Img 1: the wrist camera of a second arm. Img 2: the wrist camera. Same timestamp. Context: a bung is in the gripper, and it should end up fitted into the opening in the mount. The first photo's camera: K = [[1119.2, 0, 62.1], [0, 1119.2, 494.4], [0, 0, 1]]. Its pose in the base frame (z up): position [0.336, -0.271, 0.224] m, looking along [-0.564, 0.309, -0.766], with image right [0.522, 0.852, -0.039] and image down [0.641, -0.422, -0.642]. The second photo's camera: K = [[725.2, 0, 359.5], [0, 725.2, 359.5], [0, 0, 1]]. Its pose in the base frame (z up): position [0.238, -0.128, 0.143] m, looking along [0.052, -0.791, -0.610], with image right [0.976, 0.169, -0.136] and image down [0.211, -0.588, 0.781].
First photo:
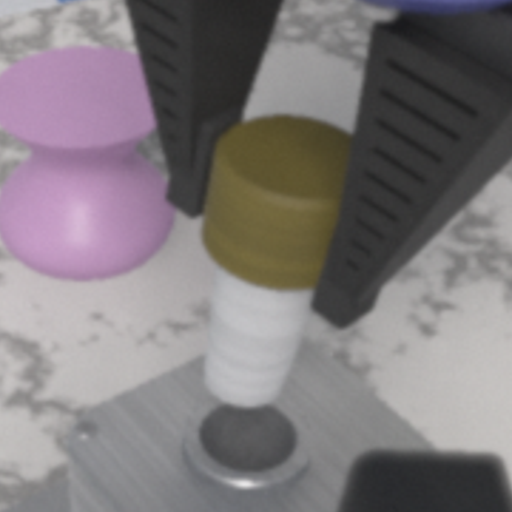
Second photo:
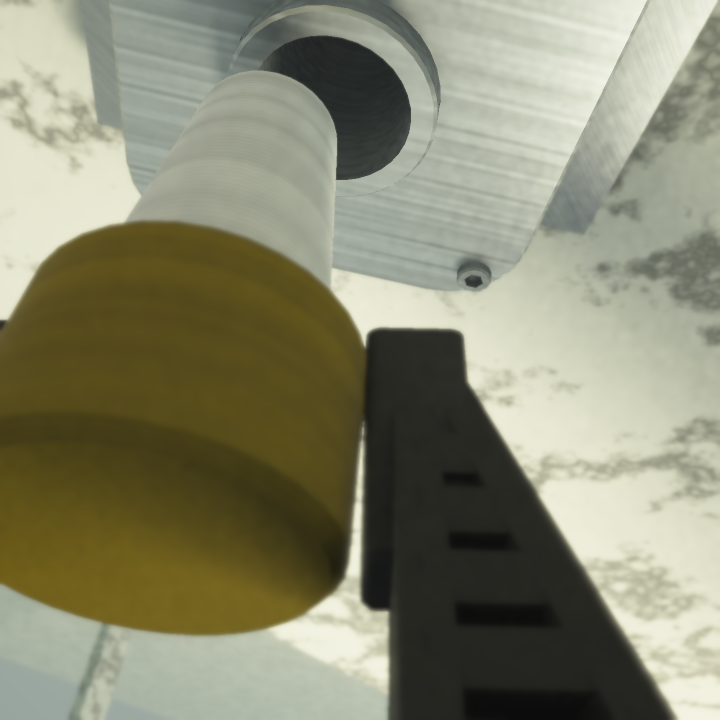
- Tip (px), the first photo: (243, 378)
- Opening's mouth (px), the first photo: (247, 435)
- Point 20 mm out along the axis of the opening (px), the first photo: (258, 353)
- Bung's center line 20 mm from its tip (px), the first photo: (265, 290)
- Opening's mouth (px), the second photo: (330, 114)
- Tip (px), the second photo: (267, 138)
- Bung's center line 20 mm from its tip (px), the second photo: (226, 269)
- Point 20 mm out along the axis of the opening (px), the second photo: (295, 238)
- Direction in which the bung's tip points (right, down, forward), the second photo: [0.08, -0.73, 0.67]
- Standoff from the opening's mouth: 9.1 mm
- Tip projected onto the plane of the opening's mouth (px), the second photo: (285, 88)
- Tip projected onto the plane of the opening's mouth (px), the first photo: (238, 414)
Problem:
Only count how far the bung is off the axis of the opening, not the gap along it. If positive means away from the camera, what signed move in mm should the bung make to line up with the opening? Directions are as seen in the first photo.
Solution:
-5.1 mm
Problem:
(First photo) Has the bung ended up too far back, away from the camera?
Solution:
Yes
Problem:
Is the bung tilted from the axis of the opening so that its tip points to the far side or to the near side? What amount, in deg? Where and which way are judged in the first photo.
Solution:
2 degrees to the near side
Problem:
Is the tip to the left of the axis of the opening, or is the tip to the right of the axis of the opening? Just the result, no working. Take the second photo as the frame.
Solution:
Left
